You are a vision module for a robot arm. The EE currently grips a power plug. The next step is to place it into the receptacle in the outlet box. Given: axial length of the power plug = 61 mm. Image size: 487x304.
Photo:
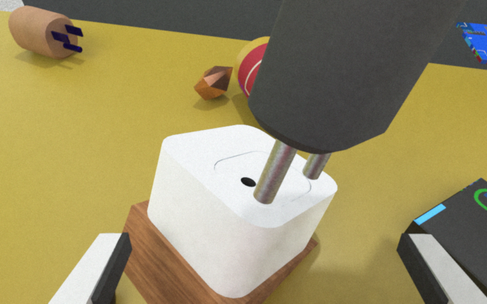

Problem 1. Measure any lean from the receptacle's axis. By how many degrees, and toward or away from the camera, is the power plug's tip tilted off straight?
2 degrees, away from the camera.
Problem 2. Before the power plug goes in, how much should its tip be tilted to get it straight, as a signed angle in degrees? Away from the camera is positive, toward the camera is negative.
-2°
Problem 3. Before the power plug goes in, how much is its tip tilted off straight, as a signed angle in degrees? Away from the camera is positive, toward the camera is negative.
+2°
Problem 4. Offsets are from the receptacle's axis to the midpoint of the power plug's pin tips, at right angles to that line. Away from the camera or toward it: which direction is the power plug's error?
Toward the camera.
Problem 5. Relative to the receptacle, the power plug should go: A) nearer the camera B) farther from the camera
B
